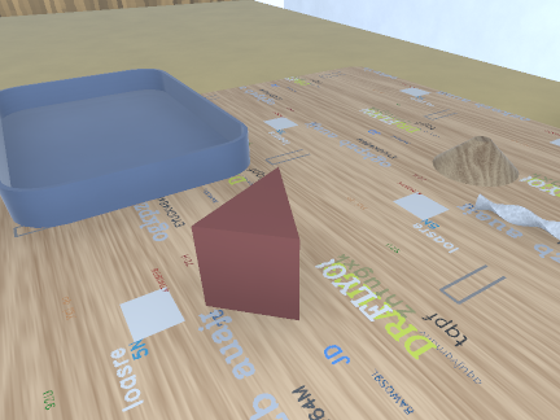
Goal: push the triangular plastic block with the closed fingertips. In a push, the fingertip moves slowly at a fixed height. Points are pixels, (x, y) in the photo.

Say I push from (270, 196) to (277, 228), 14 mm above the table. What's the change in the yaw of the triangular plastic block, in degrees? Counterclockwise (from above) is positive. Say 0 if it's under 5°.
-14
